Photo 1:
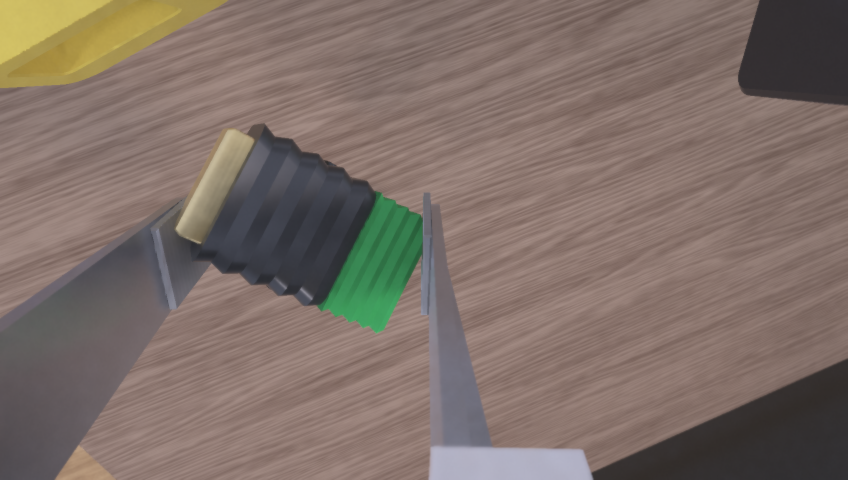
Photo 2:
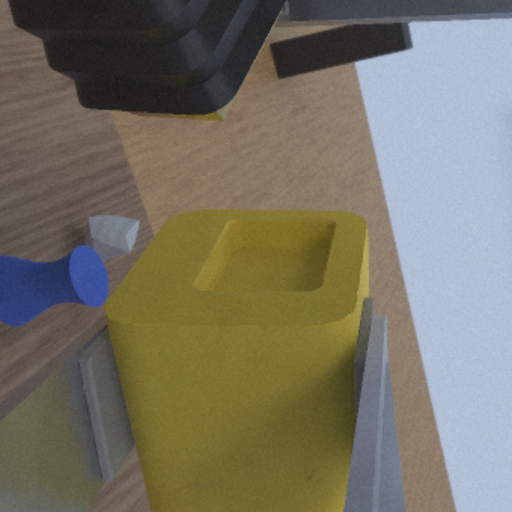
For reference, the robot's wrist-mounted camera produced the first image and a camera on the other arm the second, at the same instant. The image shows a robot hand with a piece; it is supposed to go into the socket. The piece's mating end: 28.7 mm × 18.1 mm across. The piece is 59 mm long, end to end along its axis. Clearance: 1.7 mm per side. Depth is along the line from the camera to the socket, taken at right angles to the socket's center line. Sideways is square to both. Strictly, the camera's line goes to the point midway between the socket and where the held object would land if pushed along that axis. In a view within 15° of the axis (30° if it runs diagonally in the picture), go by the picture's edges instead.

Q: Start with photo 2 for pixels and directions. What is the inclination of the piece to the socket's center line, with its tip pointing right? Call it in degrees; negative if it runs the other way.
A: 20
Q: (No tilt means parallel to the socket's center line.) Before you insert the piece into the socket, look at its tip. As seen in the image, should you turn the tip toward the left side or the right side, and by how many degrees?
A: The left side, 20 degrees
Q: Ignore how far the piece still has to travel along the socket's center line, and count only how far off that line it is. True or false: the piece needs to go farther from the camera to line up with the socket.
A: False
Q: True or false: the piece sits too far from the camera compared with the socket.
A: True
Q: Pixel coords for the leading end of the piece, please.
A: (212, 56)
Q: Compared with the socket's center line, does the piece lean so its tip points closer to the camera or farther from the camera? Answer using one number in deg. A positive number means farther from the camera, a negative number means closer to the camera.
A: 26
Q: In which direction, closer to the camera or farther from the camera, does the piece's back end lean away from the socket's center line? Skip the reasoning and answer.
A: Closer
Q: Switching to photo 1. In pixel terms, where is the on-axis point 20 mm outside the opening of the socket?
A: (157, 125)
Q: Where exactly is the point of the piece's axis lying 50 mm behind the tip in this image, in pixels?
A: (367, 256)
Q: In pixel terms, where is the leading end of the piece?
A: (200, 176)
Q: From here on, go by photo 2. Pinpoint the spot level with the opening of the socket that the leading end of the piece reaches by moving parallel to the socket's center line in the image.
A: (236, 248)
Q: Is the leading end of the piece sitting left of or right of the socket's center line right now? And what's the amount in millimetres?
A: Left, 6.3 mm
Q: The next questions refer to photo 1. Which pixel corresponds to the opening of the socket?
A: (100, 40)
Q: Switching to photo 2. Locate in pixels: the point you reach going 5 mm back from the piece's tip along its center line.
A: (197, 31)
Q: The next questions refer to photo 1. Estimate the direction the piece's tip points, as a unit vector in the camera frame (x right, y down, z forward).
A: [-0.78, -0.41, -0.47]
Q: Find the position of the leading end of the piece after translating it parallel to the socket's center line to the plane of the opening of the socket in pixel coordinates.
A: (112, 44)
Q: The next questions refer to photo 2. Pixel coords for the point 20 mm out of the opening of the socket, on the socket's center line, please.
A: (260, 145)
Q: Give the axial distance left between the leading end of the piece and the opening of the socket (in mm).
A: 34.3 mm
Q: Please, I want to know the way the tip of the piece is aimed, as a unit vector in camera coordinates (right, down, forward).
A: [0.24, 0.46, 0.85]
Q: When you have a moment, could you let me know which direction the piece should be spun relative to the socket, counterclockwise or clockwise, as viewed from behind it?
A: Counterclockwise
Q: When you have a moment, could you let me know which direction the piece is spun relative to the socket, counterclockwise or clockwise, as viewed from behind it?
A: Clockwise
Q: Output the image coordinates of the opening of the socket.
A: (270, 251)
